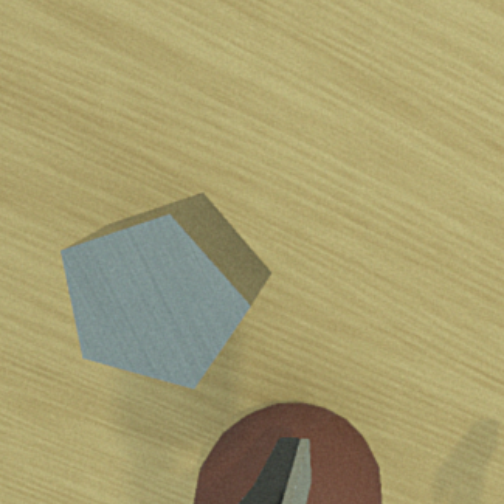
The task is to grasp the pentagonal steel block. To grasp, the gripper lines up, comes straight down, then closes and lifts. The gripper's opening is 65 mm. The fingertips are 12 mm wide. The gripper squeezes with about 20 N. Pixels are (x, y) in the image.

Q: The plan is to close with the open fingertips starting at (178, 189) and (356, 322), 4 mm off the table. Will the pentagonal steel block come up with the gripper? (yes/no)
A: no
